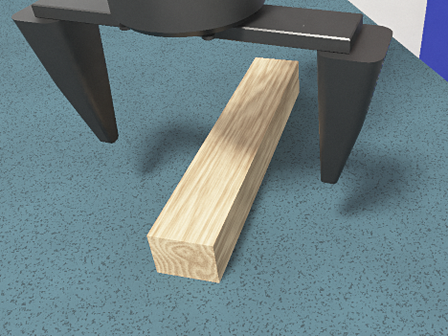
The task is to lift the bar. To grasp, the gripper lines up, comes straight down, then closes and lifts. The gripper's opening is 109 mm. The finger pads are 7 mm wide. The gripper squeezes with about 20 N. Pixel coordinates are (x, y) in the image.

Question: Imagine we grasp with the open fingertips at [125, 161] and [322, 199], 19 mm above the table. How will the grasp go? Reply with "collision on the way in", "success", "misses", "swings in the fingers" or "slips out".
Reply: success
